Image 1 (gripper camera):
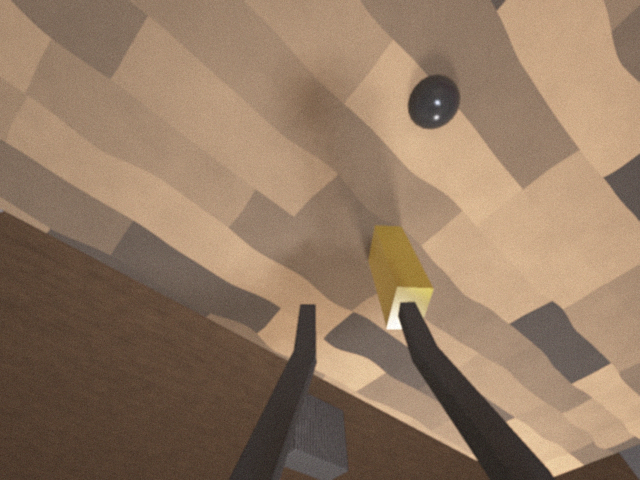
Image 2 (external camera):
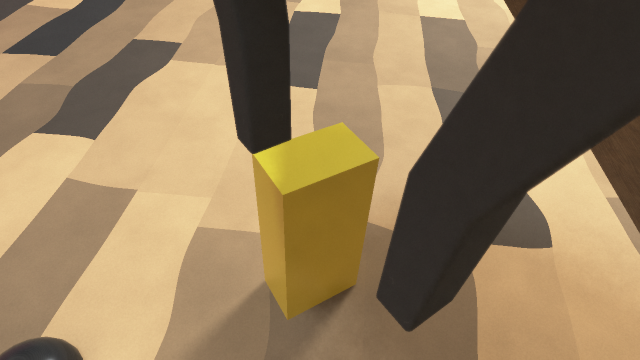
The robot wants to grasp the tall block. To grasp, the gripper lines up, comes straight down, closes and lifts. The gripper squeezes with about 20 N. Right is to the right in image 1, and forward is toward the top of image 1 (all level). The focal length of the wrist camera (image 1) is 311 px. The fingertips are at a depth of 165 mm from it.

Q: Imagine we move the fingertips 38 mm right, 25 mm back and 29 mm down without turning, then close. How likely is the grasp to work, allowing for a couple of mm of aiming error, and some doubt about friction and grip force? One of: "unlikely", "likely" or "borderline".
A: likely
